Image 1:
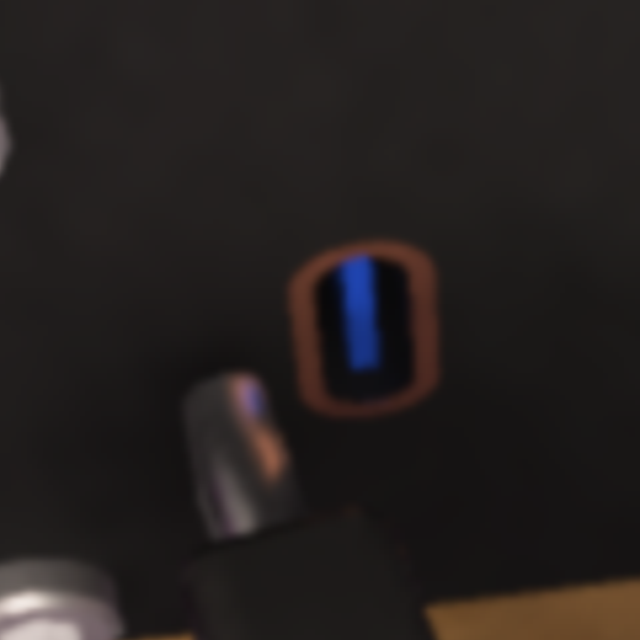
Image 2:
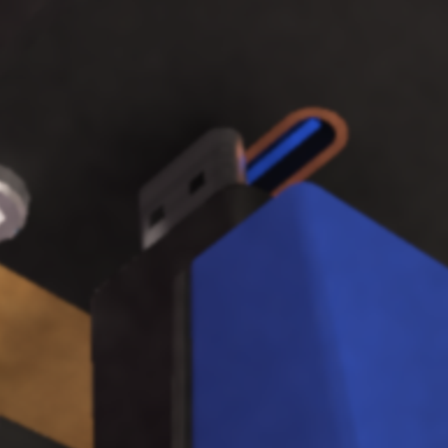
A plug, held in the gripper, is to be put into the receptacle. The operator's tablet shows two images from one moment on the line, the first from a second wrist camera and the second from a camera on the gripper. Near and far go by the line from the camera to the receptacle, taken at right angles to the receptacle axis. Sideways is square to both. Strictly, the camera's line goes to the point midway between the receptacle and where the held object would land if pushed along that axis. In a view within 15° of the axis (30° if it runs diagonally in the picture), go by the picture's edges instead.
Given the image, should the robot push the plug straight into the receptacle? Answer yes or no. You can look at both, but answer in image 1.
No. Swing the plug's rear end 8° left, pivoting on its leading end. Move the plug 4.7 mm right and 2.9 mm towards the camera. Then slide it straight in.
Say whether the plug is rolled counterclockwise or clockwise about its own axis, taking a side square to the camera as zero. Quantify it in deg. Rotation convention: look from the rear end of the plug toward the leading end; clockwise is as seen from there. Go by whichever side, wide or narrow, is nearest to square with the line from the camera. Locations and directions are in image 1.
Clockwise, 5°
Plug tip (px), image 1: [226, 436]
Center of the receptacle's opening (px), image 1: [365, 332]
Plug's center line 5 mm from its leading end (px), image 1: [272, 567]
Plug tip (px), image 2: [189, 165]
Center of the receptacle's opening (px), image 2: [279, 161]
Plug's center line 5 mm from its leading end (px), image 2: [195, 230]
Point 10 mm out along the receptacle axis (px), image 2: [284, 283]
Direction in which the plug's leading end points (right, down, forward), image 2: [-0.06, -0.72, 0.69]
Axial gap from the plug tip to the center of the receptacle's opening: 1.2 mm
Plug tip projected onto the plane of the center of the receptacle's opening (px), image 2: [189, 152]
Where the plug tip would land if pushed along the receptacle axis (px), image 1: [221, 405]
